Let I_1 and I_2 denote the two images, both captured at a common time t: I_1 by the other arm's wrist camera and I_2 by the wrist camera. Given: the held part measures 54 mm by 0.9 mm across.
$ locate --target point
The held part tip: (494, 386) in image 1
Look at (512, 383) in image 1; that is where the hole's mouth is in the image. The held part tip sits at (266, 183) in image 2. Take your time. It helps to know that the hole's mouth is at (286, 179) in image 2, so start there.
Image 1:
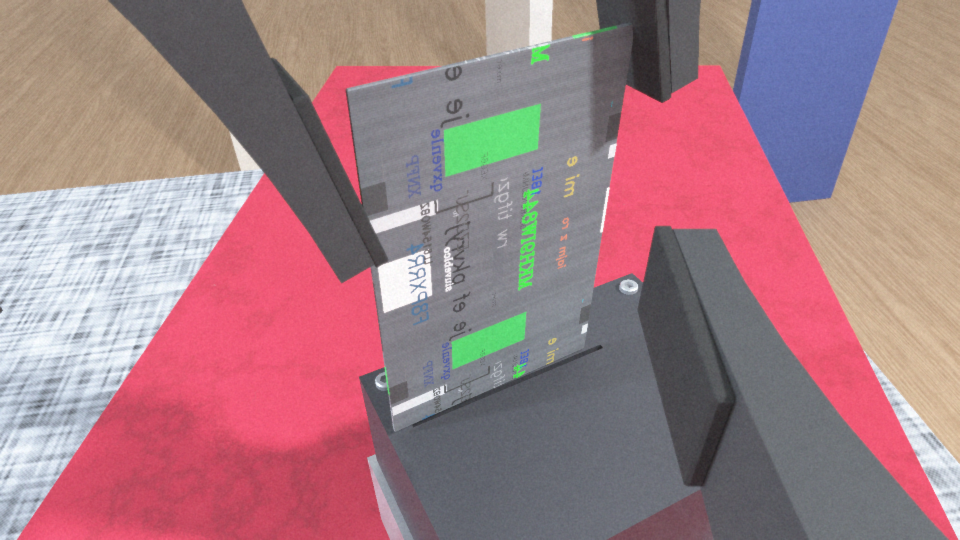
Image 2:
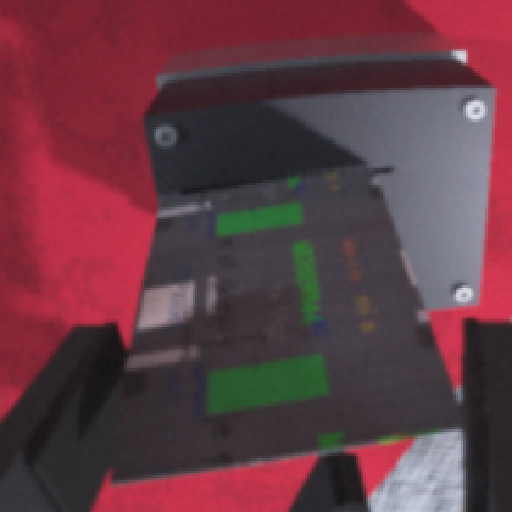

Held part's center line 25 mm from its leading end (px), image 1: (496, 315)
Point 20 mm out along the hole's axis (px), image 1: (511, 325)
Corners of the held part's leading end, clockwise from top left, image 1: (398, 427), (577, 348), (579, 350), (400, 430)
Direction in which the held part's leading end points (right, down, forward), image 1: [0.00, 0.75, 0.66]
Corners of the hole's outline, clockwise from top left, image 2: (182, 189), (389, 167), (389, 172), (183, 194)
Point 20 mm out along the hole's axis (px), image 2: (288, 213)
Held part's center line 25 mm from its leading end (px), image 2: (268, 234)
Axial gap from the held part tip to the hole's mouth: 1.4 mm
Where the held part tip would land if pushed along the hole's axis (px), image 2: (266, 180)
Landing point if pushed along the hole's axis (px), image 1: (494, 390)

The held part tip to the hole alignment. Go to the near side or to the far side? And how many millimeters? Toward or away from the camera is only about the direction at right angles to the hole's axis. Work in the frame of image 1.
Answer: 2.2 mm to the far side

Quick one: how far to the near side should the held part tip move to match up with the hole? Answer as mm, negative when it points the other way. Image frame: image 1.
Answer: -2.2

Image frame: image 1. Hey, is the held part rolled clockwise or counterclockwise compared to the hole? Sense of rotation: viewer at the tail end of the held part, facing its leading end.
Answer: Counterclockwise

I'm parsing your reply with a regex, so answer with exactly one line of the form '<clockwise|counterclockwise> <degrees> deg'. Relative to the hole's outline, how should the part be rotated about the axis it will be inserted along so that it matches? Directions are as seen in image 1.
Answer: clockwise 2 deg

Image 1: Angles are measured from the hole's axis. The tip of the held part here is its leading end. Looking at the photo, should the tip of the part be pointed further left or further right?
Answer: It should be pointed further right.

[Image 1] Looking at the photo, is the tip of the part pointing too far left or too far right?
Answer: It's pointing too far left.

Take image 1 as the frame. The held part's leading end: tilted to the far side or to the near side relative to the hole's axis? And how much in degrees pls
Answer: 3 deg to the far side

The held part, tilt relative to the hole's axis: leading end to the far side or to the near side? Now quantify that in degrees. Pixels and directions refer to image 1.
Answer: 3 deg to the far side

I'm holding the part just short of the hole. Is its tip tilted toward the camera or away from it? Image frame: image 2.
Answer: Toward the camera.

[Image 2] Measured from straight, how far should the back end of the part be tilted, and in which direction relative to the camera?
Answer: 4°, toward the camera
